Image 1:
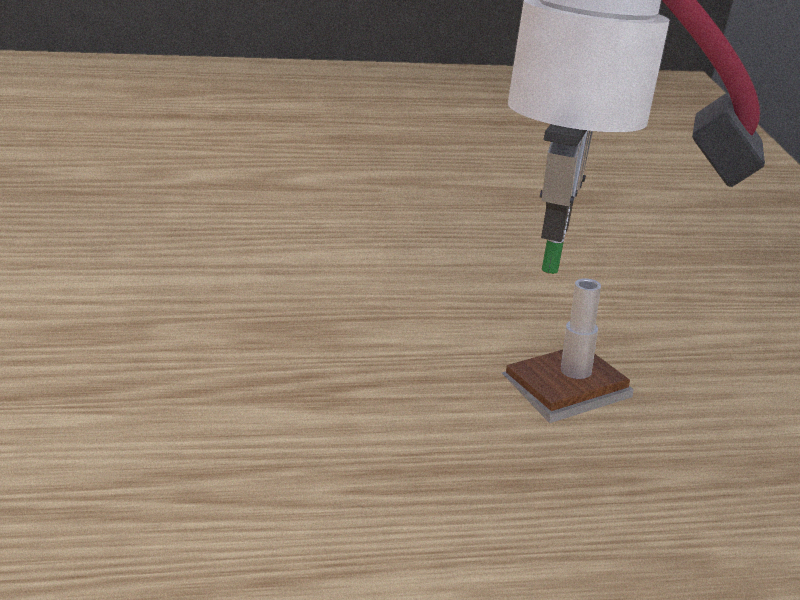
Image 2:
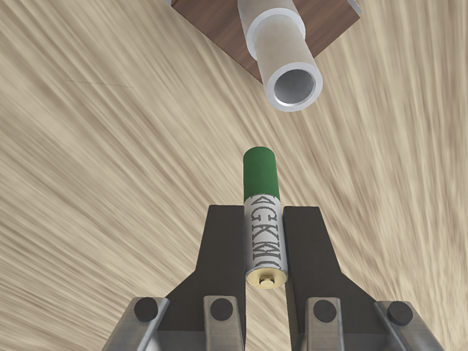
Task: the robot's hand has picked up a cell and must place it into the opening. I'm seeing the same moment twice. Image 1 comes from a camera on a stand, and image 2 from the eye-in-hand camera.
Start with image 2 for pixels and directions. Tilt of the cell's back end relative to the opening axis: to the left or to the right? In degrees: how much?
5° left
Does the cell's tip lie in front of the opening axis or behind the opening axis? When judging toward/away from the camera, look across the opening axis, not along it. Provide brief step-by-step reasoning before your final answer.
Image 2: tip at (259, 158), opening at (294, 88)
Image 1: tip at (549, 270), opening at (588, 284)
Let g be the gap along the axis, d the offset away from image 2's camera, and s the offset to the right in image 2
s ≈ -15.4 mm
In image 2 it looks 16.5 mm out along the axis: 0.58 g + 0.81 d + 0.1 s = 16.5
In image 1 it looks 5.3 mm out along the axis: 0.9 g - 0.09 d - 0.44 s = 5.3
Solving: g = 0.5 mm, d = 21.9 mm
So: behind
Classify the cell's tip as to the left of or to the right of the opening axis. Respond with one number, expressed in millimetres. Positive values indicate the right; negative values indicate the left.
-15.4
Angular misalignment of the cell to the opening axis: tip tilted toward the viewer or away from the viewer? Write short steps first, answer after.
Tip at (259, 158)
30 mm back along its center line: (263, 231)
If it were straight, that would be at (274, 234)
The difference has a component of 4.8 px toward the viewer
At about 2.14 px/mm, that's 4.8 / 2.14 = 2.2 mm
Its back end leans asin(2.2 / 30) = 4° that way, so its tip points away from the viewer
So: away
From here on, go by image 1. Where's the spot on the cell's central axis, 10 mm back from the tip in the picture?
(552, 256)
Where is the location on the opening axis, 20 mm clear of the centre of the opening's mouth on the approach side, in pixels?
(592, 255)
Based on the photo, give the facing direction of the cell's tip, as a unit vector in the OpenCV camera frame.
[-0.11, 0.91, 0.40]
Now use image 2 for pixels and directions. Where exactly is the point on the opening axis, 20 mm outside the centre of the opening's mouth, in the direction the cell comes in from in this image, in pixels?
(311, 134)
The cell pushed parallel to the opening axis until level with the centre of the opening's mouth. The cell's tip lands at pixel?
(258, 156)
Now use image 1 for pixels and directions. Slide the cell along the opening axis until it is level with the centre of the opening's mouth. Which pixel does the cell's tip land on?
(549, 271)
